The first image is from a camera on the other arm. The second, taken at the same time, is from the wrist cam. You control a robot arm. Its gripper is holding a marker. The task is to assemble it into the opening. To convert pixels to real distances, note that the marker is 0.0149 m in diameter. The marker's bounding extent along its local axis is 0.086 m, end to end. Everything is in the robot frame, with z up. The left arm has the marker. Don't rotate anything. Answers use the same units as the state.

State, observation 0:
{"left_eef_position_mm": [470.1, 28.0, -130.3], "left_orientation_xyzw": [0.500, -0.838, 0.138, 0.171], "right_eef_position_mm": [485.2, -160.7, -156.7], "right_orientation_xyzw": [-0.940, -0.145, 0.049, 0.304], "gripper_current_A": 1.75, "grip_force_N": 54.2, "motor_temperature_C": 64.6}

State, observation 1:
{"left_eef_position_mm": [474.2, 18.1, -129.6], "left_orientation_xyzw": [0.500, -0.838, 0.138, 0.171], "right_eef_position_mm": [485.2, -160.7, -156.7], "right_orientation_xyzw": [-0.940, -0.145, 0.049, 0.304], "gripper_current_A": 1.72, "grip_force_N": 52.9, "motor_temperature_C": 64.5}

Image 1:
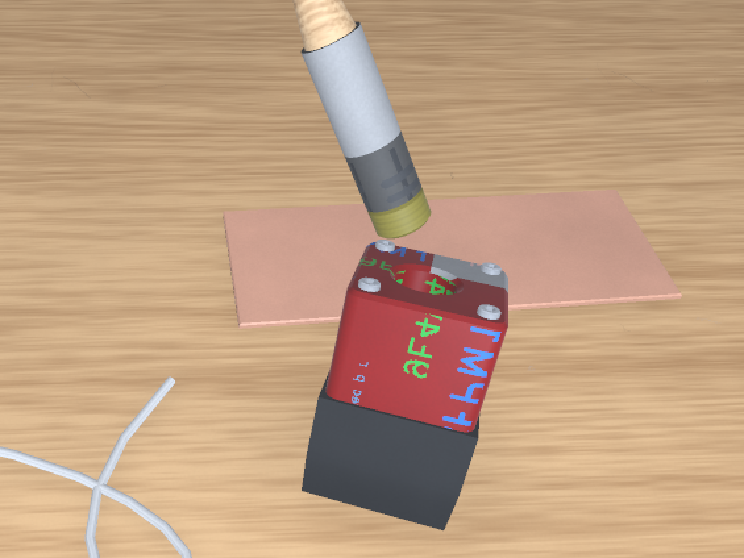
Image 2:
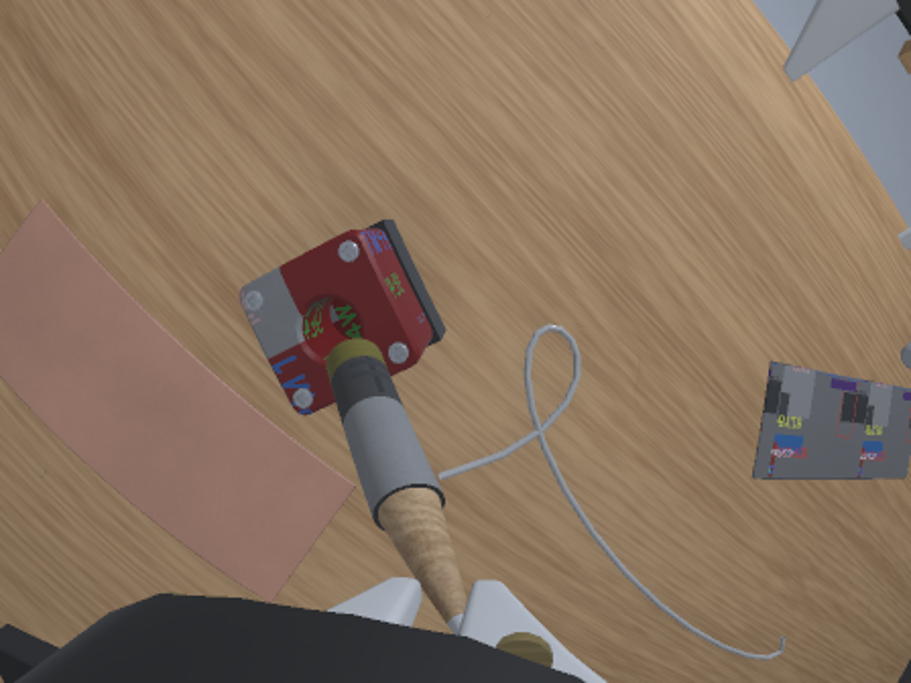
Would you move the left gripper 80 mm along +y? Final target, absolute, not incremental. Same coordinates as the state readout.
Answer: [474.2, 98.1, -129.6]
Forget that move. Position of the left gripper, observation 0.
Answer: [470.1, 28.0, -130.3]
